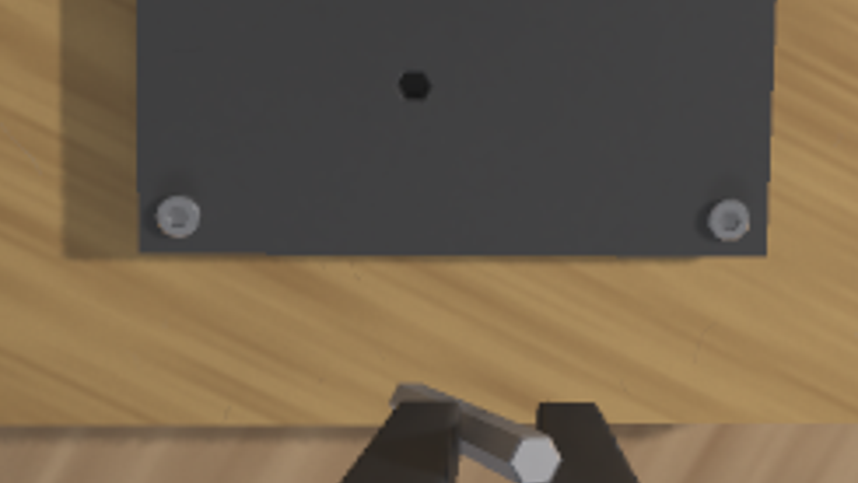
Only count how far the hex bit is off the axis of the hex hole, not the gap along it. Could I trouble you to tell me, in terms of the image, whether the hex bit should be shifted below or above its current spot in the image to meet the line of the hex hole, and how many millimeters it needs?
Above, 18.4 mm
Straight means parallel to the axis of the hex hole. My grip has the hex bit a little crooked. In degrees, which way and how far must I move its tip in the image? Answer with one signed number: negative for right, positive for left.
-11.3°
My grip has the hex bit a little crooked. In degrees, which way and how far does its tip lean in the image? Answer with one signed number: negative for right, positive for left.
11.3°
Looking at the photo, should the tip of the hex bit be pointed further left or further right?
It should be pointed further right.
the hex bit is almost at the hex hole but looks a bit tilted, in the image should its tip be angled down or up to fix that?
its tip should be angled up.
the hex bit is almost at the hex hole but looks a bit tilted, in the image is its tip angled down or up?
its tip is angled down.
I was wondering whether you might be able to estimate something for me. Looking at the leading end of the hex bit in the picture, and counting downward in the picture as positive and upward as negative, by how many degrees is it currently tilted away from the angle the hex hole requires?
+14.7°
